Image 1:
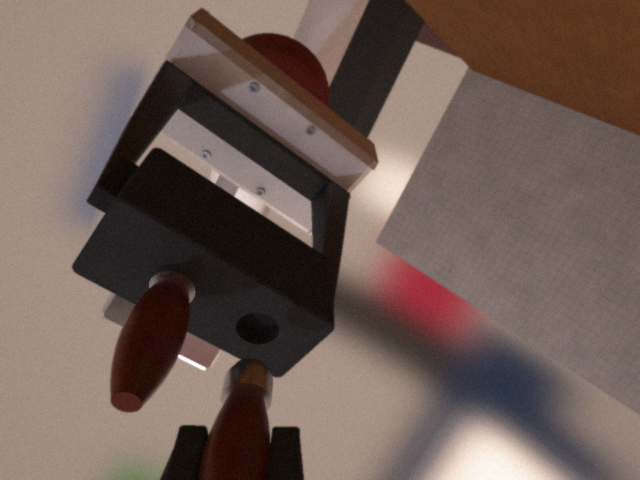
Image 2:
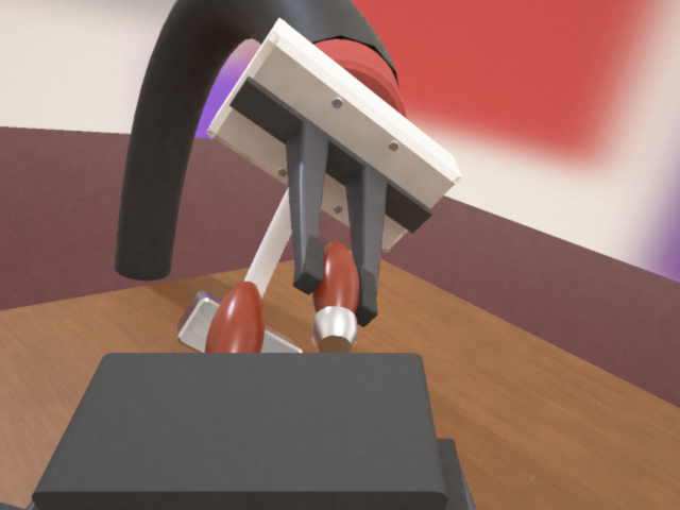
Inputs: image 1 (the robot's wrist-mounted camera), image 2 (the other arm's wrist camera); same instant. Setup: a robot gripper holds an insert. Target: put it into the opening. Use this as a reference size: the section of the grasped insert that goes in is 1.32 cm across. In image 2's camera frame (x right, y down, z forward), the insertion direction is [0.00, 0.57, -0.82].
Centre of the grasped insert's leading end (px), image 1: [250, 370]
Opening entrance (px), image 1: [257, 328]
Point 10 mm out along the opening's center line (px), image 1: [253, 352]
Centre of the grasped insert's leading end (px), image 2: [334, 347]
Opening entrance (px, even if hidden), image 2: [339, 395]
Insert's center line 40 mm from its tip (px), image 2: [335, 264]
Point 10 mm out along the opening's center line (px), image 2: [339, 365]
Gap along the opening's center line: 19.2 mm
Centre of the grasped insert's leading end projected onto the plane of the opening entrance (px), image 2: [334, 401]
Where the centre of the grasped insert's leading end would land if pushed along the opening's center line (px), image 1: [258, 322]
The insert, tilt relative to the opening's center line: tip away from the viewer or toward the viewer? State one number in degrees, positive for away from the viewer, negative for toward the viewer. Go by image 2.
0
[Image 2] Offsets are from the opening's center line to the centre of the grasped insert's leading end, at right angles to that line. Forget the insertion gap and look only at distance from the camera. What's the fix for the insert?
Move it toward the camera.
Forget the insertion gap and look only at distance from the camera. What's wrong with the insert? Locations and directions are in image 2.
Too far from the camera.
